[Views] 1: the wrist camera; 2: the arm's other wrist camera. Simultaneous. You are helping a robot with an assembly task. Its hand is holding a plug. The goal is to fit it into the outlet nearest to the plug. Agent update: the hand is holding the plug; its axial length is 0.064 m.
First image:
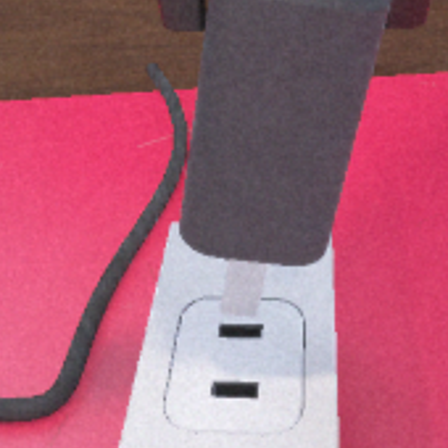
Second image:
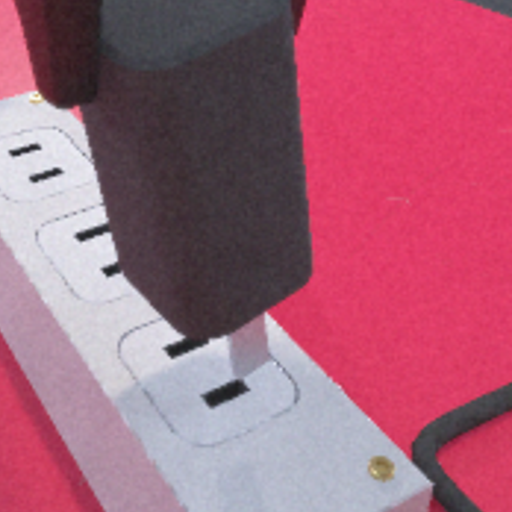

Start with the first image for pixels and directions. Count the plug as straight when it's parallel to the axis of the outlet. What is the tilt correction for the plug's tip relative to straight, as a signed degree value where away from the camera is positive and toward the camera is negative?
-2°

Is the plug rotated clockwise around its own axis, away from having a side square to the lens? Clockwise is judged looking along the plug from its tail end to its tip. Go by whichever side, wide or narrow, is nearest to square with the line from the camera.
No

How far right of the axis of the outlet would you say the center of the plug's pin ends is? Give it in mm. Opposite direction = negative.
0.8

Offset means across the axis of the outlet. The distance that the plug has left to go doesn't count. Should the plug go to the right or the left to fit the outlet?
It should go to the left.

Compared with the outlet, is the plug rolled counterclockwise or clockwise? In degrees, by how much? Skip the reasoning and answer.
3 deg counterclockwise

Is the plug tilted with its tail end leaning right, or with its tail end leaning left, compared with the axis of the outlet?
Right

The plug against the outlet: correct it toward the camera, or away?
toward the camera

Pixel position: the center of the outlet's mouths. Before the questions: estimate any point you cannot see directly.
[237, 359]

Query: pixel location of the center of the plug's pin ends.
[239, 286]

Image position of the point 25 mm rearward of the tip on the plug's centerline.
[260, 177]

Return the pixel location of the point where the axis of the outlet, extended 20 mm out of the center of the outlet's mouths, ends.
[233, 275]

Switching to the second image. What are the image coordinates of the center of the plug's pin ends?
[227, 344]

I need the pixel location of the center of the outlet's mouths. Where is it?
[205, 368]

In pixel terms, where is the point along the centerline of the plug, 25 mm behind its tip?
[208, 231]

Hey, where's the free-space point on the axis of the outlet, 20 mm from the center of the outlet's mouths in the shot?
[207, 279]

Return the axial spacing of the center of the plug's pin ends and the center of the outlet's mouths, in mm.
11.1

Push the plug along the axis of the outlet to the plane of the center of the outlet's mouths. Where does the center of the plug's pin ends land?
[225, 393]

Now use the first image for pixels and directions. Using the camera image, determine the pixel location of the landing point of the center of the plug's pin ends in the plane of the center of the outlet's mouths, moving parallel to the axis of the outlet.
[240, 330]
